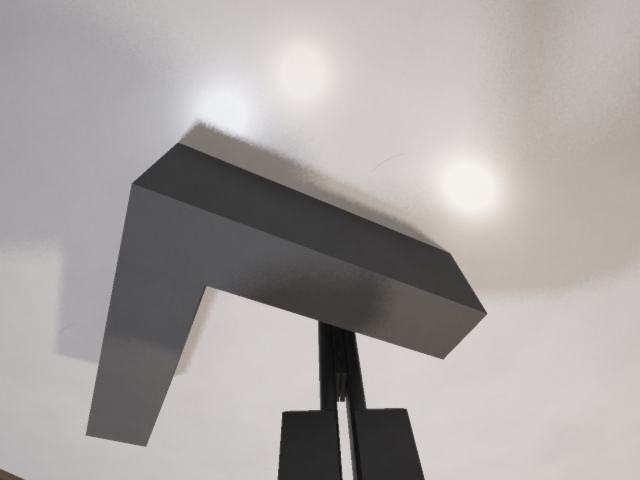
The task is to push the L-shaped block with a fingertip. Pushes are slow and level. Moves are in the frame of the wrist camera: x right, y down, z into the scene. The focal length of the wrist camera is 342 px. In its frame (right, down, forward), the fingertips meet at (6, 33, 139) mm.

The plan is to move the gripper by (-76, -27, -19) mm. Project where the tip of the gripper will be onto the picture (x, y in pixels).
(121, 258)

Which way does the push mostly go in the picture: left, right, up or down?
left

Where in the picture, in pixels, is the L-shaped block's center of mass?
(233, 295)

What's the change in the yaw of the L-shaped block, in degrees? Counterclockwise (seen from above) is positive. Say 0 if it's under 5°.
0

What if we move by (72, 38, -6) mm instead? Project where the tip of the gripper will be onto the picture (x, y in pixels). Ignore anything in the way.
(519, 424)
